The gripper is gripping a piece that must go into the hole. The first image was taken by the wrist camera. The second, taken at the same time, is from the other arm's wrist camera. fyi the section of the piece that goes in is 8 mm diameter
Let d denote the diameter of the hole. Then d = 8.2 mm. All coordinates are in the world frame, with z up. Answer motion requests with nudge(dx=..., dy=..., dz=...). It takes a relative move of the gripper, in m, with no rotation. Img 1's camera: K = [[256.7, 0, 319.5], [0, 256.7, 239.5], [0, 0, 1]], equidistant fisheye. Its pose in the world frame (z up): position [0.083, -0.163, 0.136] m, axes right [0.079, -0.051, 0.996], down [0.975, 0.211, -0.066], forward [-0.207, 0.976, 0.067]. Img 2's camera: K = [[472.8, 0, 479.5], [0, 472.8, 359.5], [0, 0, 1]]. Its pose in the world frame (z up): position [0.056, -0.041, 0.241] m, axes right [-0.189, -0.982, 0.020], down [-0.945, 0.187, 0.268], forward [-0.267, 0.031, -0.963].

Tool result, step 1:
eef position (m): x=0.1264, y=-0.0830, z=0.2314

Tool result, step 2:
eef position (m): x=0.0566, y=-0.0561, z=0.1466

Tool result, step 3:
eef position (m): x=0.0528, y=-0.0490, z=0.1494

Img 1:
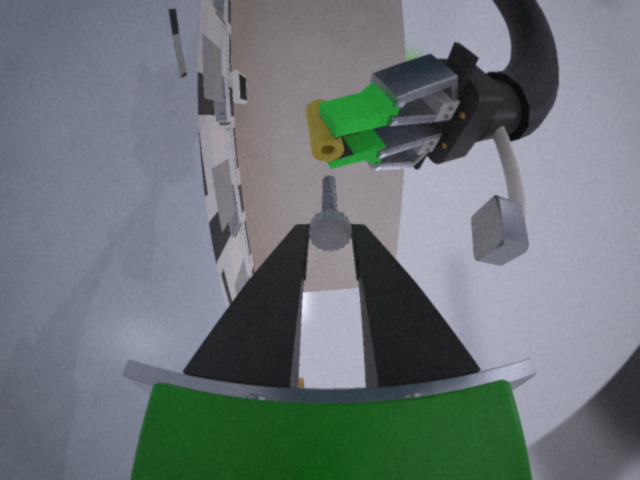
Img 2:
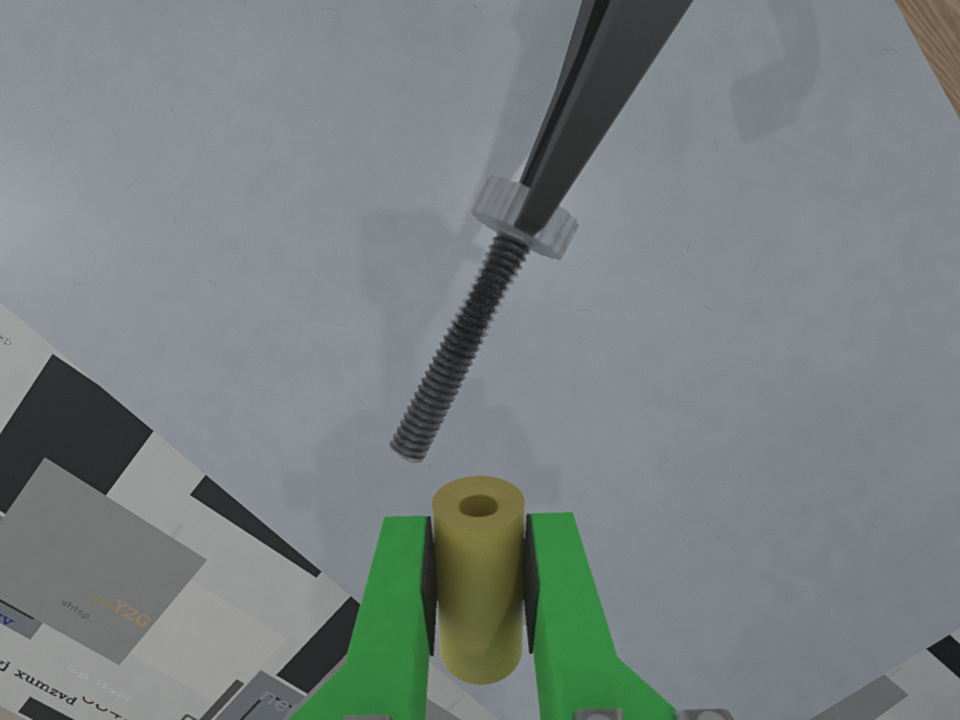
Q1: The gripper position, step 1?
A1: x=0.1264, y=-0.0830, z=0.2314

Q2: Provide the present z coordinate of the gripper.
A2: 0.1494 m

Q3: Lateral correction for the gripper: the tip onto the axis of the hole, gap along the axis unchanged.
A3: nudge(dx=-0.0025, dy=-0.0141, dz=0.0002)
